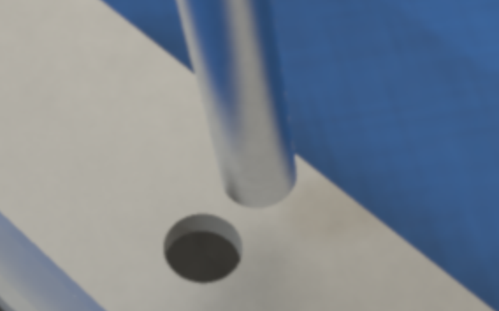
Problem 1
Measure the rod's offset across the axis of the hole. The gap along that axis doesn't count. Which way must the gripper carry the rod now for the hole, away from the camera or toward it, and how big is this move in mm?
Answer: Toward the camera, 3 mm.
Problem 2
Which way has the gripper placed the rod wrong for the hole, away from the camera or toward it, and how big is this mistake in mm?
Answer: Away from the camera, 3 mm.
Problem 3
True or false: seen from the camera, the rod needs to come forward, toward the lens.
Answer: True
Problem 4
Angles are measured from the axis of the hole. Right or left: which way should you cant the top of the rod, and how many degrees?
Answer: Right, 9 degrees
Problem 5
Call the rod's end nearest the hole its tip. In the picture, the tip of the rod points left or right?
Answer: right
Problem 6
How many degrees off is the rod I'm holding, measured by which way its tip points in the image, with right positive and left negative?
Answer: 9°
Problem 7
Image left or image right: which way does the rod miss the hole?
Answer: Image right
